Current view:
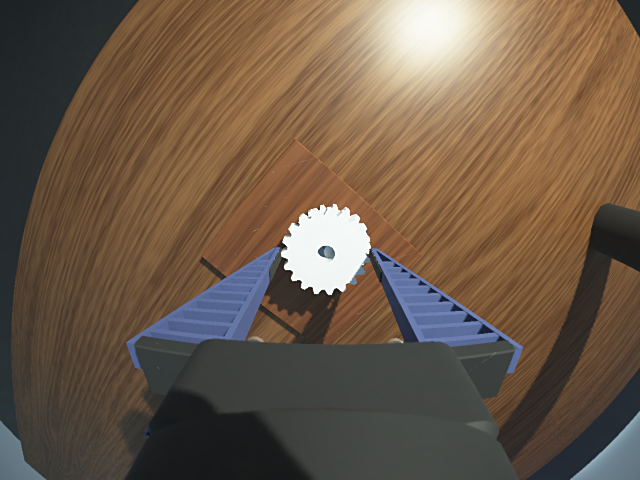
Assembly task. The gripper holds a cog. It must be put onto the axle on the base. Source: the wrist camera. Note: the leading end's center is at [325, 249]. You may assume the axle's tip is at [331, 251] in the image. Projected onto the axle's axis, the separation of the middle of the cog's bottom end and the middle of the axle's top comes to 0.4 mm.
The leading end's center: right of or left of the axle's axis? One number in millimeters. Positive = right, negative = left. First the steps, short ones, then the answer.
Leading end at [325, 249], axle at [331, 251]
Gap along the axis ≈ 0.4 mm
Pushed straight on, it lands at [325, 249]
Its miss has a component of 5.7 px left
Scale that way ≈ 1.51 px/mm
Offset = 5.7 / 1.51 = 3.8 mm
Answer: -3.8
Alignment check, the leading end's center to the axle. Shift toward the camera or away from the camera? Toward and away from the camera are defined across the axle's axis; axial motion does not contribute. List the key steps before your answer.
Leading end at [325, 249], axle at [331, 251]
Gap along the axis ≈ 0.4 mm
Pushed straight on, it lands at [325, 249]
Its miss has a component of 3.2 px toward the camera
Scale that way ≈ 1.44 px/mm
Offset = 3.2 / 1.44 = 2.2 mm
Answer: Away
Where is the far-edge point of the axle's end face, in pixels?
[332, 259]
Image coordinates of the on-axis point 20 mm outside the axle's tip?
[333, 261]
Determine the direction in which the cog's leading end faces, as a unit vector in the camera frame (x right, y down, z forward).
[-0.02, -0.27, 0.96]
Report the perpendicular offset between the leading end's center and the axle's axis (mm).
4.4
